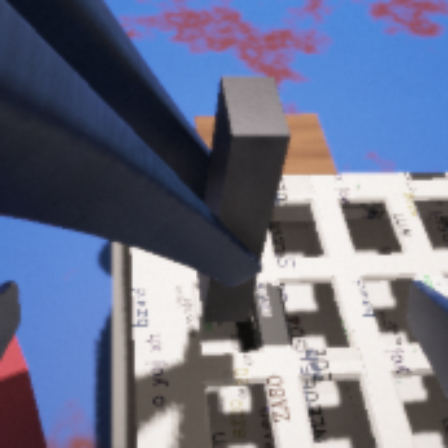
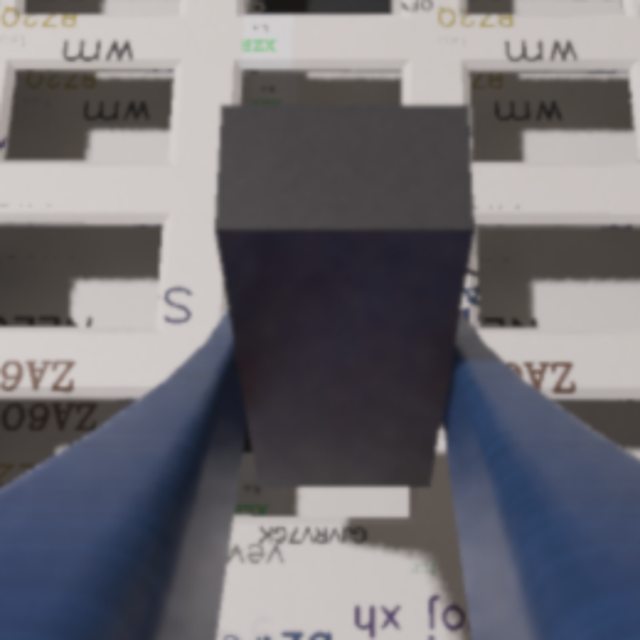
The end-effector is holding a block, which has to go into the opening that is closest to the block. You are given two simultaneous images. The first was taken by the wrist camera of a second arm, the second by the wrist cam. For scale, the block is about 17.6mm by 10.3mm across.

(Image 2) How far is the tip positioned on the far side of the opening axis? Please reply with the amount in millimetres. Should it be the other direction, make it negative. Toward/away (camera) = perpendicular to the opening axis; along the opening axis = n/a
-3.1
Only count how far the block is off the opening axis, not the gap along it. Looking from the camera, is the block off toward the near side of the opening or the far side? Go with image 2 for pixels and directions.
Near side
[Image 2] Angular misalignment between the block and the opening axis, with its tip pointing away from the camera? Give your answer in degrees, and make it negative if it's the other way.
-2.3
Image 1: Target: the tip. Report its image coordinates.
(220, 292)
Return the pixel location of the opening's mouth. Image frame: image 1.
(226, 315)
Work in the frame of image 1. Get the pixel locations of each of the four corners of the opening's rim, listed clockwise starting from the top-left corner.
(195, 284), (248, 282), (259, 349), (202, 352)
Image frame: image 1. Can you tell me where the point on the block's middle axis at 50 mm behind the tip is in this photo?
(250, 126)
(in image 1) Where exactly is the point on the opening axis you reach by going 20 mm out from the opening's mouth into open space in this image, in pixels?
(232, 265)
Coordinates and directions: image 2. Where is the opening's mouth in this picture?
(315, 453)
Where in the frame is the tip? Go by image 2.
(344, 439)
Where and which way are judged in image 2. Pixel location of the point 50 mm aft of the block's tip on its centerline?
(344, 201)
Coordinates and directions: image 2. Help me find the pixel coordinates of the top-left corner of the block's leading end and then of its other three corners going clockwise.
(262, 393), (427, 393), (430, 487), (259, 487)
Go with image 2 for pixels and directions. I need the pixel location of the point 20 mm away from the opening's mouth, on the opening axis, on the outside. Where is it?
(309, 395)
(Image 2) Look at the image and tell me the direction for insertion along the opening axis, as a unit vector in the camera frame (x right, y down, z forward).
[0.01, 0.45, 0.89]
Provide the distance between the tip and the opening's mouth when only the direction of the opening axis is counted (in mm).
14.5 mm
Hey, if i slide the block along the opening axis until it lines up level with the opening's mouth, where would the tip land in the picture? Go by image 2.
(345, 478)
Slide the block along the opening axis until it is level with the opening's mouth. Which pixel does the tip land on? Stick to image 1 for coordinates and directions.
(216, 327)
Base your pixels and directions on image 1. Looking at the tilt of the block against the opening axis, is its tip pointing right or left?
Left
